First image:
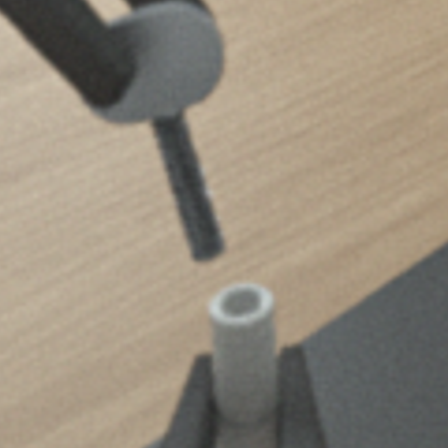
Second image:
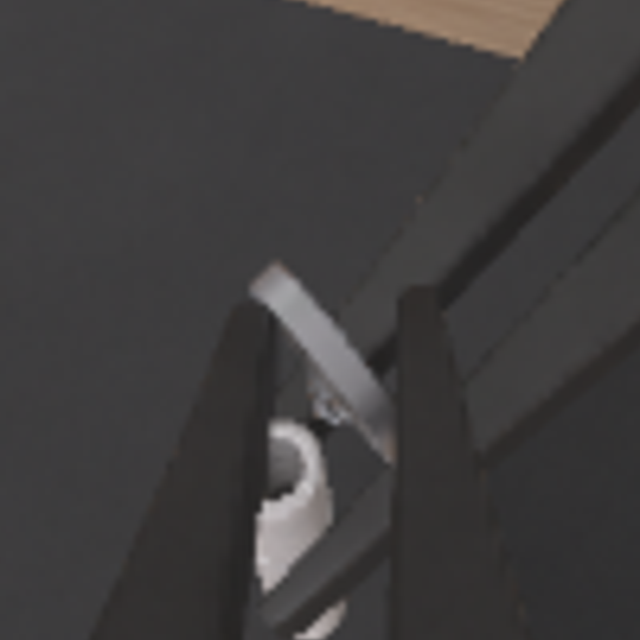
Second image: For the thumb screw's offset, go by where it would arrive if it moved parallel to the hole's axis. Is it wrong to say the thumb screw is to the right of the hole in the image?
No
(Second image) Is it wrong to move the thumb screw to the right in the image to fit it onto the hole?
Yes
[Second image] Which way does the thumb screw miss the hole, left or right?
right
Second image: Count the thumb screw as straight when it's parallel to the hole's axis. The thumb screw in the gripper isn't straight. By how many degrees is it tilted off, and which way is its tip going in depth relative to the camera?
15°, tip away from the camera
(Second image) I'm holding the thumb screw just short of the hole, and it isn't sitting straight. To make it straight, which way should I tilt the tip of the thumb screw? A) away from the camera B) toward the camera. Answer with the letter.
B
